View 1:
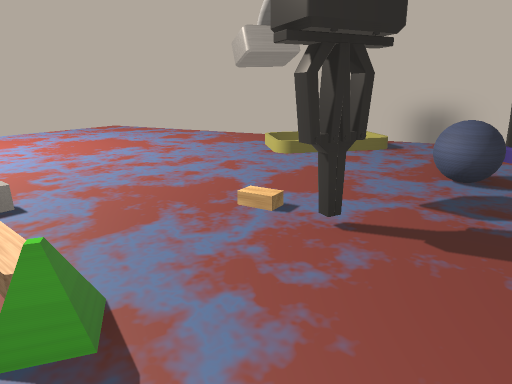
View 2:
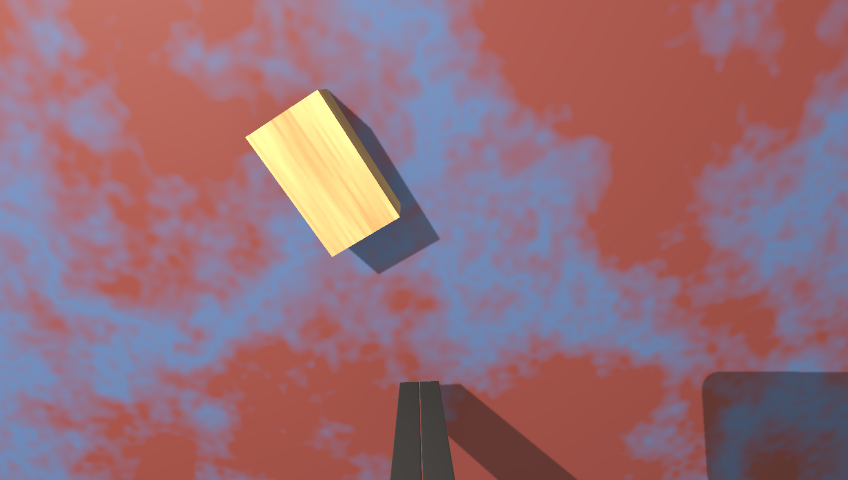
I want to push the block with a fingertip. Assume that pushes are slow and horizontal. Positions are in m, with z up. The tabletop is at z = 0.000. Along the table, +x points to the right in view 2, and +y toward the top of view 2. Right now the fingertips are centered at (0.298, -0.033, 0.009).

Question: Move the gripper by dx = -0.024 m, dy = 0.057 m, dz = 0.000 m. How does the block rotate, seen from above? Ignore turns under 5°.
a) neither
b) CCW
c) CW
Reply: c

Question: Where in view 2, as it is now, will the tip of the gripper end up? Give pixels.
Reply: (330, 225)

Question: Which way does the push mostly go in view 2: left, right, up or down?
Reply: up

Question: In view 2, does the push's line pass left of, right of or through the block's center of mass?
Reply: Left of it
